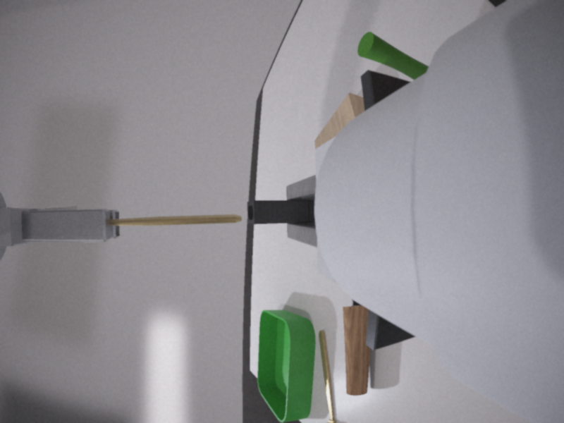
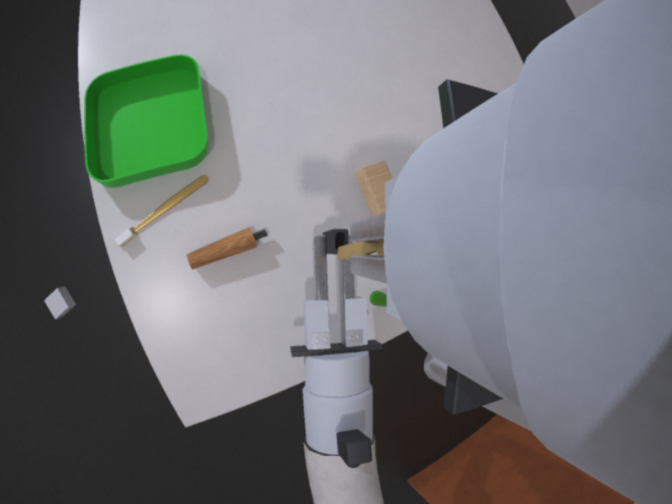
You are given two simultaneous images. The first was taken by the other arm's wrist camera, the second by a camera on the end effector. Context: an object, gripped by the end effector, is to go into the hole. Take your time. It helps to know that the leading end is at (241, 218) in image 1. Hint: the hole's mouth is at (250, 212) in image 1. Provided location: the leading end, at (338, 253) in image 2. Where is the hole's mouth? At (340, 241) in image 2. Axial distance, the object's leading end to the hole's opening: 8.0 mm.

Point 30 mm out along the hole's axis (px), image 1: (204, 213)
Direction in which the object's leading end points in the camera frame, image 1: [0.96, -0.03, 0.27]
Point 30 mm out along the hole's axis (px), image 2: (349, 240)
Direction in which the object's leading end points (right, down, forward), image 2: [-0.20, 0.04, 0.98]
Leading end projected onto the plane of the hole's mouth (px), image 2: (336, 253)
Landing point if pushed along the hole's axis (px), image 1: (253, 217)
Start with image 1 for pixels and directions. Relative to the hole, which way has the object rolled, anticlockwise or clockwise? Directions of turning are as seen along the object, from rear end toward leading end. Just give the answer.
Clockwise
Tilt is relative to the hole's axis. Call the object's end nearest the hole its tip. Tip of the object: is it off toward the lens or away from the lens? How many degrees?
Toward the lens, 3°
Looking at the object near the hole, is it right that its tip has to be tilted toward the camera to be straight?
No
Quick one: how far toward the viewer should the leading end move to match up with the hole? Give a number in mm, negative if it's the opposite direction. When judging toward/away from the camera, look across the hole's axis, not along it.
-10.3
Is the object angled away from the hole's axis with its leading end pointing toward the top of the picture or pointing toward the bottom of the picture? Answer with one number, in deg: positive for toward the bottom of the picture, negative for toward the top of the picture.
-1
